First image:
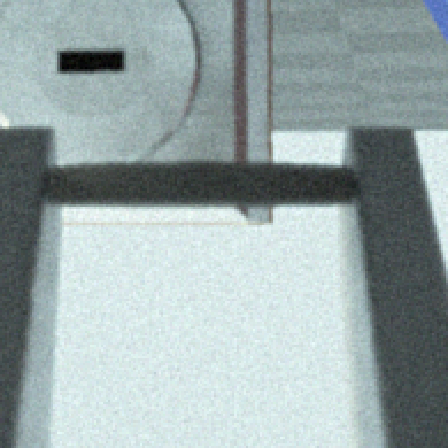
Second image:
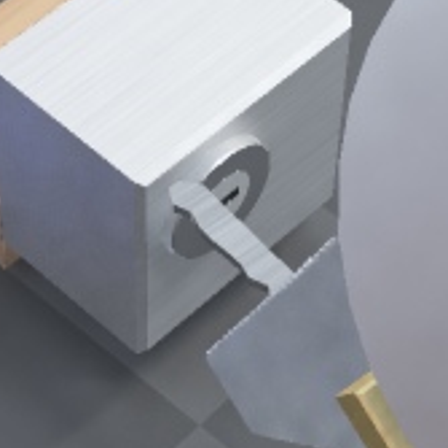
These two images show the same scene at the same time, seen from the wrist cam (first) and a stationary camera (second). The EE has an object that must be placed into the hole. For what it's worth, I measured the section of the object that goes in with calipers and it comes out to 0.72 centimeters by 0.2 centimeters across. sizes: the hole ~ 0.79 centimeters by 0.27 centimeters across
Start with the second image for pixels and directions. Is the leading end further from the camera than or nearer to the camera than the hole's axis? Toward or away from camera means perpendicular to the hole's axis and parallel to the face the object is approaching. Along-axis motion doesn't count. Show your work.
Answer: Leading end at [174, 188], hole at [223, 202]
Gap along the axis ≈ 0.3 mm
Pushed straight in, it lands at [172, 187]
Its miss has a component of 49.1 px nearer to the camera
Scale that way ≈ 2.49 px/mm
Offset = 49.1 / 2.49 = 19.7 mm
So: nearer
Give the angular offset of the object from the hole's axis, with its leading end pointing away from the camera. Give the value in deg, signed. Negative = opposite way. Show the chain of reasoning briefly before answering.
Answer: If it were straight, the object would be seen about 64° from end-on
It's seen about 62° from end-on
Its back end leans 64 - 62 = 2° nearer to the camera, so its leading end points further from the camera
So: 2
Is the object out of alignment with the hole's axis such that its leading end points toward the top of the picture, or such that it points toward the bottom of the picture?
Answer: up
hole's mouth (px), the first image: [91, 61]
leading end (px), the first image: [199, 198]
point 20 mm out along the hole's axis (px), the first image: [57, 40]
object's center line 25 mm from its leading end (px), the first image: [199, 192]
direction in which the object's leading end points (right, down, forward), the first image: [0.00, 0.19, 0.98]
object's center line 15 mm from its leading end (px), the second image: [232, 245]
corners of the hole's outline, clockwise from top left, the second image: [207, 210], [238, 185], [238, 194], [207, 219]
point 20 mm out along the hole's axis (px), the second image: [307, 268]
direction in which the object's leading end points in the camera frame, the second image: [-0.65, -0.63, 0.42]
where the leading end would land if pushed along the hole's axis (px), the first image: [200, 198]
